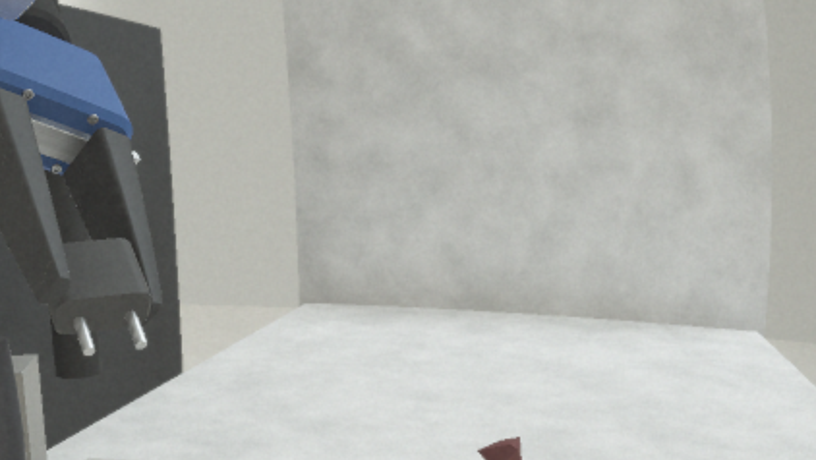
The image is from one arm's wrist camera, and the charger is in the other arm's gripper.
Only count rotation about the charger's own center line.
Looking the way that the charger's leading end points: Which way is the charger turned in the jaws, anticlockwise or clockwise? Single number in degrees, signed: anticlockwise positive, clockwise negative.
-27

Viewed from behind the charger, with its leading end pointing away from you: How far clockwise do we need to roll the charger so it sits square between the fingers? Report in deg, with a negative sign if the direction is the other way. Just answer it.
-27
